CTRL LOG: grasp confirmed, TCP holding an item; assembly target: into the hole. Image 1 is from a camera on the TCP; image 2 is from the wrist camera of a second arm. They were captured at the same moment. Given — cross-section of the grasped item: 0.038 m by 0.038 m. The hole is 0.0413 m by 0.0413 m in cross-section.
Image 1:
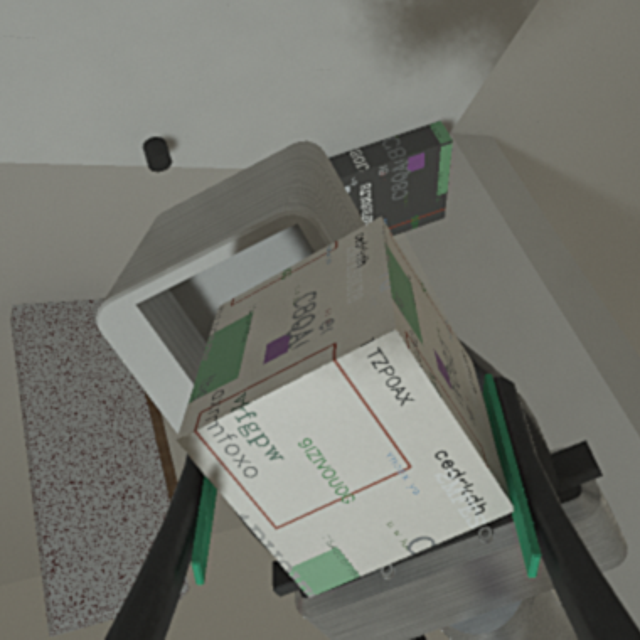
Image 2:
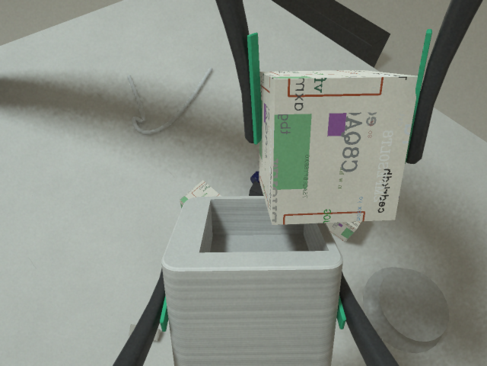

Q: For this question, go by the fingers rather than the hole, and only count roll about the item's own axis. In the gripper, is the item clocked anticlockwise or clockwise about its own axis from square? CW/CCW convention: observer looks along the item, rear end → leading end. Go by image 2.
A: Anticlockwise

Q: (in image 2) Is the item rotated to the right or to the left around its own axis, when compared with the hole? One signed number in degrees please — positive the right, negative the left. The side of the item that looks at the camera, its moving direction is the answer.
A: 3.1

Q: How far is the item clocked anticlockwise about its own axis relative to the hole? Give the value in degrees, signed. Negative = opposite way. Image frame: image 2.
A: 3.1

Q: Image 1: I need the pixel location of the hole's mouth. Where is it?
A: (262, 338)

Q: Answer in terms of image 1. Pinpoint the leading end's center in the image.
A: (346, 333)

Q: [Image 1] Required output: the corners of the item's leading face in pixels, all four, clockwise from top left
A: (219, 305), (380, 216), (471, 360), (317, 435)

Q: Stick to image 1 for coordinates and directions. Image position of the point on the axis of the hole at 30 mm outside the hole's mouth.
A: (246, 422)

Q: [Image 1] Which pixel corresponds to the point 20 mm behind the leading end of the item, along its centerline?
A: (347, 390)

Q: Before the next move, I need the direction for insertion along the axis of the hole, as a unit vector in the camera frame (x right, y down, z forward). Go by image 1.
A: [0.03, -0.40, 0.92]

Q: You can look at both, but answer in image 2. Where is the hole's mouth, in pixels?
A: (260, 221)

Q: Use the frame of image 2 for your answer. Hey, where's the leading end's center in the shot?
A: (317, 197)

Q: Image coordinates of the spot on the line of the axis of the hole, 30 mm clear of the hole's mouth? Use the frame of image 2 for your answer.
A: (261, 143)

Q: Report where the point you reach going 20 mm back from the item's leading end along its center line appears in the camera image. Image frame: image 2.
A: (321, 142)

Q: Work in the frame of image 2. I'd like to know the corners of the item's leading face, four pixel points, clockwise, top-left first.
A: (259, 180), (350, 177), (394, 220), (272, 225)

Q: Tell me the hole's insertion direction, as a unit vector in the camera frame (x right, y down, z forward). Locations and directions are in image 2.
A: [0.01, 0.93, 0.36]

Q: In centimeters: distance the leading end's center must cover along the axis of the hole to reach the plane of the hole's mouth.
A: 1.0 cm

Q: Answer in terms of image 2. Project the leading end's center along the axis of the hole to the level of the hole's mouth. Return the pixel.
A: (315, 223)

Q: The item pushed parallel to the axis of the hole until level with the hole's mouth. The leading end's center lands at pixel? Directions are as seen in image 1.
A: (346, 309)
